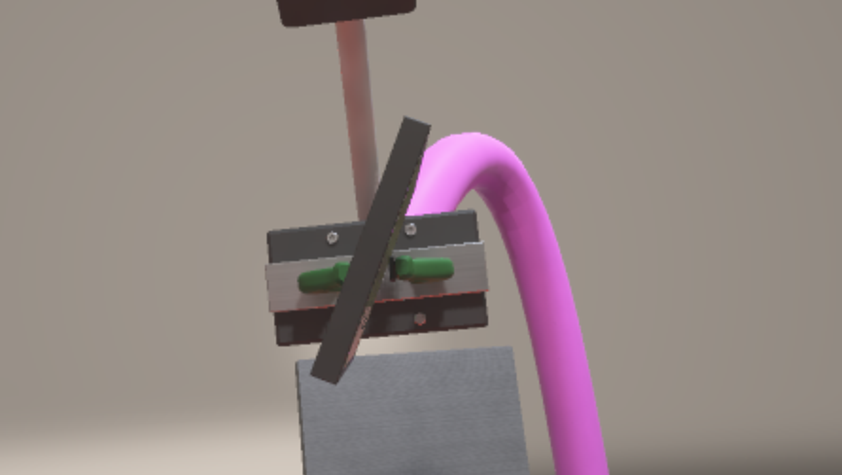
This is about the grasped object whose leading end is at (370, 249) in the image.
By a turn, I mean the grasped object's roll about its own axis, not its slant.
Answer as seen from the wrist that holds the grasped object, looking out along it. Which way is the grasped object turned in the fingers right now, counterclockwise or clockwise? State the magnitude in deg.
26° counterclockwise
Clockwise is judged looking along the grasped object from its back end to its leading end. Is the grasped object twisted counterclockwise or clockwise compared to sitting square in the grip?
Counterclockwise
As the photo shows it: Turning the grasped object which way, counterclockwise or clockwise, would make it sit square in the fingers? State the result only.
Counterclockwise
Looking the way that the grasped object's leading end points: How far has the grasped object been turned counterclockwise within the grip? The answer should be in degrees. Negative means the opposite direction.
26
